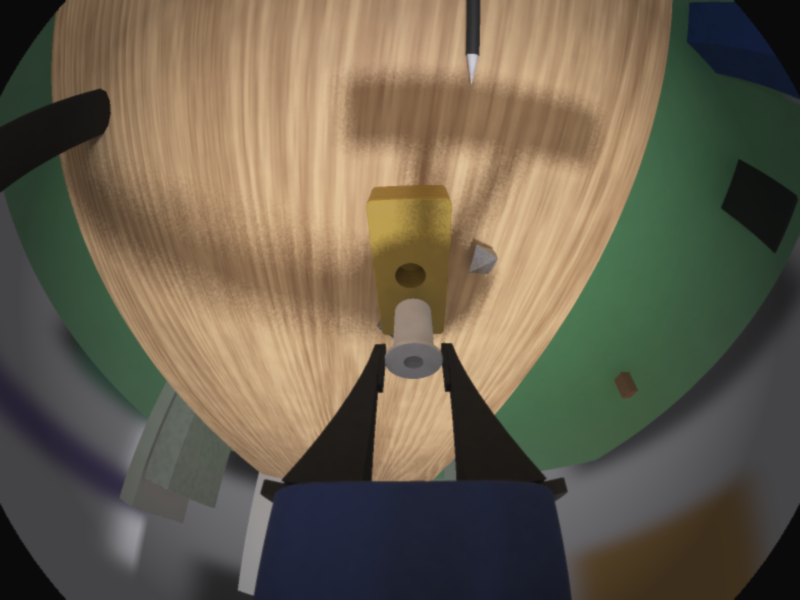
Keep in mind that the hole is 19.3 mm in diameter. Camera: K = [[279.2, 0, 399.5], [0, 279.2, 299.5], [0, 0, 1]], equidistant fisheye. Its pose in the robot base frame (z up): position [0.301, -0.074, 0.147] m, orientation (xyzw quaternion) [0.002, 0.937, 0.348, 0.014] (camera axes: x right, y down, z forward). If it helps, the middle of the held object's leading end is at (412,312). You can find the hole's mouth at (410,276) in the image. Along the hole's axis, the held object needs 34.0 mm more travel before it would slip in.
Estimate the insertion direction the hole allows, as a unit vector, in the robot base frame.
[0.00, 0.00, -1.00]

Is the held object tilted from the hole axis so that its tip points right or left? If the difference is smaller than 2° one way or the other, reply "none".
none

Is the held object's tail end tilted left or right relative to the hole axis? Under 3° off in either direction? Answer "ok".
ok

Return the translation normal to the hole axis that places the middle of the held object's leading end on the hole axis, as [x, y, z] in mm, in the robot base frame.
[1.1, 0.7, 0.0]

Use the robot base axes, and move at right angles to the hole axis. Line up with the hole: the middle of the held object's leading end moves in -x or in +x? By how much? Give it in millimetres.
1.1 mm +x

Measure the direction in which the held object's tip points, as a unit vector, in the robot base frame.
[0.00, 0.03, -1.00]

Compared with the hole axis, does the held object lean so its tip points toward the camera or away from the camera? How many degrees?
1.9° away

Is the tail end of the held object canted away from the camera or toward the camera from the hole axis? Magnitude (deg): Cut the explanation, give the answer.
1.9° toward

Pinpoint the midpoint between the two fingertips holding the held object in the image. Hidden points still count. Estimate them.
(413,347)

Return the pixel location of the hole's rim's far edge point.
(410,288)

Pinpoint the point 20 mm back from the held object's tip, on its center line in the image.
(413,340)

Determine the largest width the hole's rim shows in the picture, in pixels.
31

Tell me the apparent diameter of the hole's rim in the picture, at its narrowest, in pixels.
25

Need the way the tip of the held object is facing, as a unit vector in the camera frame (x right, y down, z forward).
[0.02, -0.63, 0.78]

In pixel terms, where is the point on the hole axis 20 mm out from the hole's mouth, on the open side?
(410,296)

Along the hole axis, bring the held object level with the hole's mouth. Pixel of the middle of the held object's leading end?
(412,275)

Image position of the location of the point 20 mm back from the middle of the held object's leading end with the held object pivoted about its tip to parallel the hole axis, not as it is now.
(413,341)

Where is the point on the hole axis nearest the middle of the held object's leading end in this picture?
(410,313)
